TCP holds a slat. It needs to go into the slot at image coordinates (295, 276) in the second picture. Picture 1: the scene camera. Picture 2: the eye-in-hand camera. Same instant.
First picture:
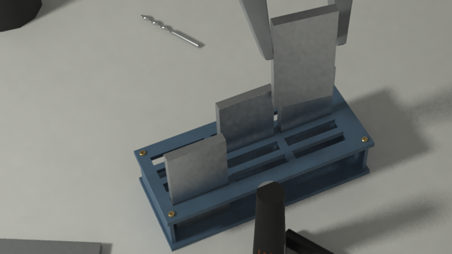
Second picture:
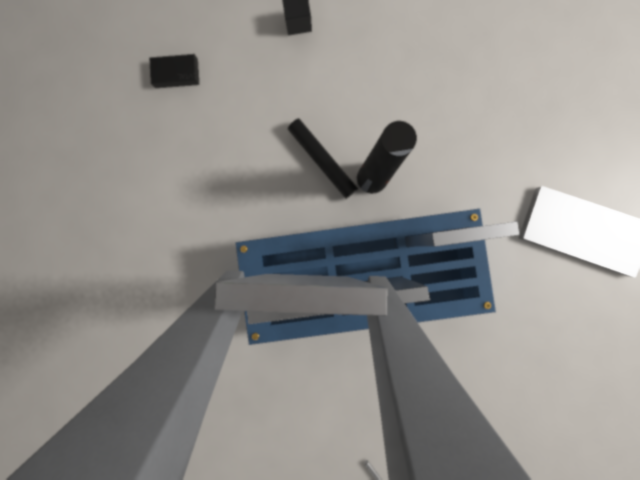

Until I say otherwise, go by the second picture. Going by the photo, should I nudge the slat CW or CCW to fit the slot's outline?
Nudge it 10° CCW.
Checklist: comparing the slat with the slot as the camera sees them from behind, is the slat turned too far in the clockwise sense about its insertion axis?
Yes
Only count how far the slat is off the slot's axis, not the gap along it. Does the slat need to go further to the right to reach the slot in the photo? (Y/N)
N
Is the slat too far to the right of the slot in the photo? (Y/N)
Y
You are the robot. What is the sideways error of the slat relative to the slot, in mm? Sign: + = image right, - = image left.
+10 mm
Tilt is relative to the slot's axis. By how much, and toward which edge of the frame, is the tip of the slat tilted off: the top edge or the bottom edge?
3° toward the bottom edge
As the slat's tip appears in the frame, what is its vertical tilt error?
Tip tilted down
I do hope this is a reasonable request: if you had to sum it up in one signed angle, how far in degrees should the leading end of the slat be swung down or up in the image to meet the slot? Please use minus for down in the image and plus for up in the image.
+3°
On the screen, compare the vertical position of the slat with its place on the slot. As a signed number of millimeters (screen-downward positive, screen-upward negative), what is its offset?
-1 mm
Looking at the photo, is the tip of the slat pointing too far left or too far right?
It's pointing too far left.
